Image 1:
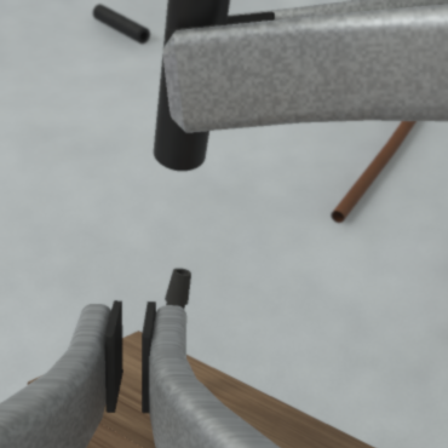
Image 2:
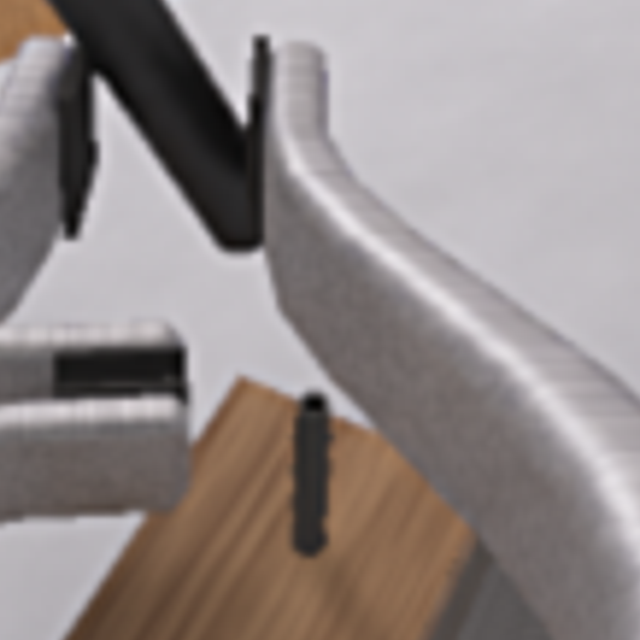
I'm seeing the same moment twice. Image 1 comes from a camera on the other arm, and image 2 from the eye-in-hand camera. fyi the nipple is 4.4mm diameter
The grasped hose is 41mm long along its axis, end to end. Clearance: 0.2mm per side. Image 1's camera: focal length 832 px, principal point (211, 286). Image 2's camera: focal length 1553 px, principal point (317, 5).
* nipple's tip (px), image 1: (182, 271)
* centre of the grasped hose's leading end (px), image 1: (179, 155)
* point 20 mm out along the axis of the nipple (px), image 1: (203, 166)
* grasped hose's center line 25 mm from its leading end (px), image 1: (196, 18)
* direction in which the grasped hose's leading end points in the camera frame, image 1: [-0.13, 0.65, 0.75]
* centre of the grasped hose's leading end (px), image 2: (254, 222)
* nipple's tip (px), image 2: (314, 403)
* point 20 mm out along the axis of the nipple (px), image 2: (319, 272)
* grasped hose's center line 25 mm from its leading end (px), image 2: (131, 38)
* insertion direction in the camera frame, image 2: [-0.03, 0.79, 0.62]
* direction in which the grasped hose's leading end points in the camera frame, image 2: [0.40, 0.72, 0.56]
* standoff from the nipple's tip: 23 mm
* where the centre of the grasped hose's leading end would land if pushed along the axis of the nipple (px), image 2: (253, 373)
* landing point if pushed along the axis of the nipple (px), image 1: (155, 279)

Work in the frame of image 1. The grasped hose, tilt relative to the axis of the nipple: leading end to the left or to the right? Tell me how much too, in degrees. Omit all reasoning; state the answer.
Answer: right, 2 degrees

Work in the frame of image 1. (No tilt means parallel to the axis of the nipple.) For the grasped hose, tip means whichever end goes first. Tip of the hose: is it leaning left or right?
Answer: Right.

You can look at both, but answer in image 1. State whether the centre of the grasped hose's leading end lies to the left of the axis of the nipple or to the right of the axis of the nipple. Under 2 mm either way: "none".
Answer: left

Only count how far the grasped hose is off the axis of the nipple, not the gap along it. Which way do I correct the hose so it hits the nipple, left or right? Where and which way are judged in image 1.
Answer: right

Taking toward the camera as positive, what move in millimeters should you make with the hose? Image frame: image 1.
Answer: -6 mm

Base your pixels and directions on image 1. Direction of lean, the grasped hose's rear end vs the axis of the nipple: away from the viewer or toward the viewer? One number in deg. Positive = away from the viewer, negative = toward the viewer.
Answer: -25

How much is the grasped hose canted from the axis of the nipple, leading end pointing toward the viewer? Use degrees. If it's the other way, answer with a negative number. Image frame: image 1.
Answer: -25
